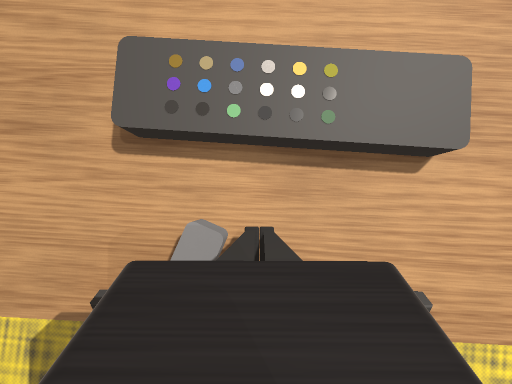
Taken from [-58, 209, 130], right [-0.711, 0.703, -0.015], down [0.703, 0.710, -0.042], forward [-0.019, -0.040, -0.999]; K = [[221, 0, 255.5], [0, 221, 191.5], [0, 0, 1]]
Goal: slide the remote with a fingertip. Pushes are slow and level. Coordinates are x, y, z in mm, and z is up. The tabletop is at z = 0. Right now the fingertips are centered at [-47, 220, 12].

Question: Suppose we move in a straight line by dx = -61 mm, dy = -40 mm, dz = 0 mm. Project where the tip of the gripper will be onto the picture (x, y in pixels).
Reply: [287, 99]

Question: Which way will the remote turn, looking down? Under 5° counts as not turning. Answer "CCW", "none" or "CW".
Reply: none
